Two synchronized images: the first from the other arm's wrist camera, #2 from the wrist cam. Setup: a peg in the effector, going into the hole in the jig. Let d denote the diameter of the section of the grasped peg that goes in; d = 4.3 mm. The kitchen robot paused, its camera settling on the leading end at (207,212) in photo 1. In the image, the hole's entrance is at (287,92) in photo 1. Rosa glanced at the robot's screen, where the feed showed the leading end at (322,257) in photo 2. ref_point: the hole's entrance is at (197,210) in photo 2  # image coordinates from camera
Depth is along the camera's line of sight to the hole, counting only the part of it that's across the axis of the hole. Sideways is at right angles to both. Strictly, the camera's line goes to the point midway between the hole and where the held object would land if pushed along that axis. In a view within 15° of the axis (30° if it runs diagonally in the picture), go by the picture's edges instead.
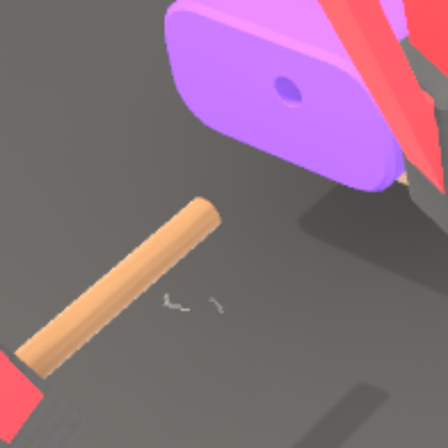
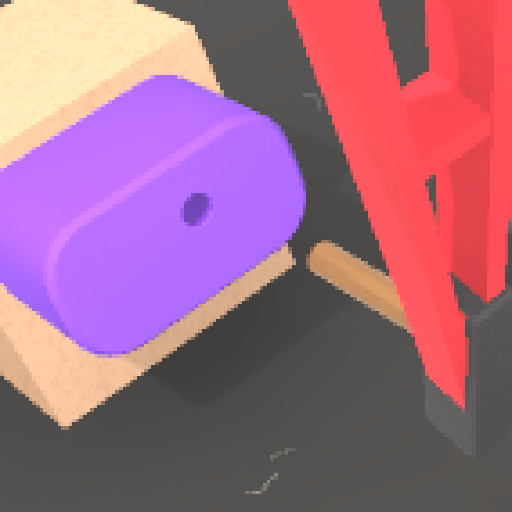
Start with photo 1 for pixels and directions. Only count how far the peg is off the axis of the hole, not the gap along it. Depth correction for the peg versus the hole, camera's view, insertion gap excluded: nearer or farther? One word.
farther

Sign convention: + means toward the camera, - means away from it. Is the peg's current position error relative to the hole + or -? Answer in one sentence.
The error is +.

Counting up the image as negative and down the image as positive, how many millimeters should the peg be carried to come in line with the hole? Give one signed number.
-5.2 mm

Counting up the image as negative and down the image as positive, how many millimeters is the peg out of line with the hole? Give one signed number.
+5.2 mm

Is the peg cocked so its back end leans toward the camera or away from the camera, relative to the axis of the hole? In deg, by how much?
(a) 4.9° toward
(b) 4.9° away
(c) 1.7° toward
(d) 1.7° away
d

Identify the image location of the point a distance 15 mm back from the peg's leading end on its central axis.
(115,290)

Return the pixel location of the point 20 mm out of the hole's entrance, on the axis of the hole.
(178,178)

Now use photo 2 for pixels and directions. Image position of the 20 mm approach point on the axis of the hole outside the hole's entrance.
(283,259)

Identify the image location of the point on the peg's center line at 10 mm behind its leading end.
(371,287)

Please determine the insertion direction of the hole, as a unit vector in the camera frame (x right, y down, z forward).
[-0.64, -0.37, 0.67]

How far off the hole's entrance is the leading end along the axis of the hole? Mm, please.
20.6 mm

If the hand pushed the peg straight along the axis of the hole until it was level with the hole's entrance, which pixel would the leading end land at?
(233,208)

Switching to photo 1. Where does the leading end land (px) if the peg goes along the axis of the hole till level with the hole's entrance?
(318,120)

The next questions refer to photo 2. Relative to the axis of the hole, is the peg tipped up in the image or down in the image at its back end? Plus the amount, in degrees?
down, 1.3°

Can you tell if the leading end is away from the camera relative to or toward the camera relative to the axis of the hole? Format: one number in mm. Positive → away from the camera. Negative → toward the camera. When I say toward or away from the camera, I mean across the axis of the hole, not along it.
4.7
